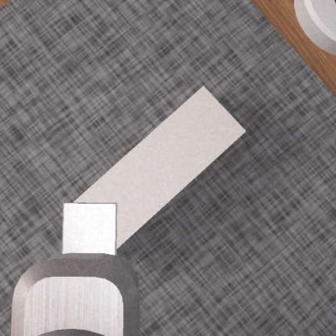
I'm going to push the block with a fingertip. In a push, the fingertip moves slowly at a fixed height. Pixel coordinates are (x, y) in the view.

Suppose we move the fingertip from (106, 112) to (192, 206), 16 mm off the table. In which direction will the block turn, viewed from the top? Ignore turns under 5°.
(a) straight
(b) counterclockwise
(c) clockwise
c
